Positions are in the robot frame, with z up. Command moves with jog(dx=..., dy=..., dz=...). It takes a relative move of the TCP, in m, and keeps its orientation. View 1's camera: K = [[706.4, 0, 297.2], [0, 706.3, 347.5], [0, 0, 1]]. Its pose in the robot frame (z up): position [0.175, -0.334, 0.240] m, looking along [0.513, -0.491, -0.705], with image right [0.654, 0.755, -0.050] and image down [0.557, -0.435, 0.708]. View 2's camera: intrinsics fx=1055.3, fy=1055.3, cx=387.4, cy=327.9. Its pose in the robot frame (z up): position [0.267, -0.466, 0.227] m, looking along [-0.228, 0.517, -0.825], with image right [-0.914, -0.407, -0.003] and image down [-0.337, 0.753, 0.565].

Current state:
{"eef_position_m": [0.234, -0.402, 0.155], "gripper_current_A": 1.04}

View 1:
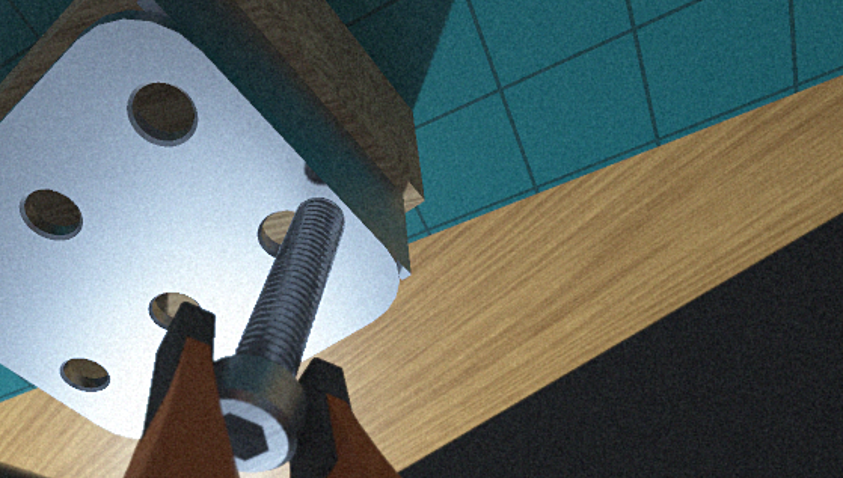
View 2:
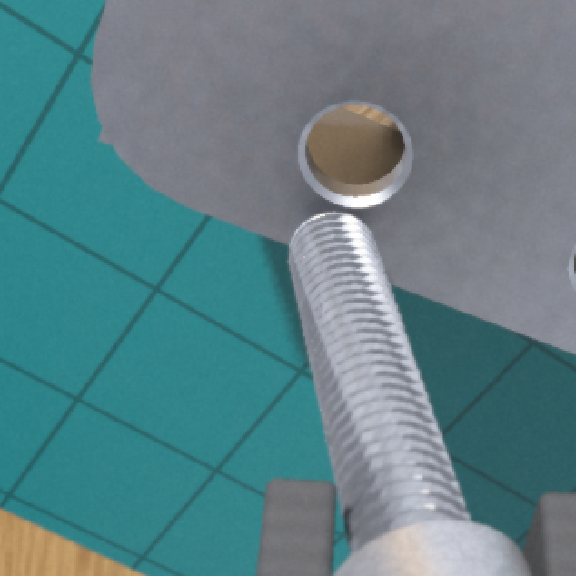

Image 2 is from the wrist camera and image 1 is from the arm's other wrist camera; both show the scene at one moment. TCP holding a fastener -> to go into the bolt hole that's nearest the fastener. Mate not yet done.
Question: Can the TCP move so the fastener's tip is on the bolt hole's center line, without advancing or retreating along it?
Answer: jog(dx=0.002, dy=-0.012, dz=0.000)
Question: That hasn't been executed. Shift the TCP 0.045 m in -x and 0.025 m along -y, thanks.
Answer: jog(dx=-0.045, dy=-0.025, dz=0.000)
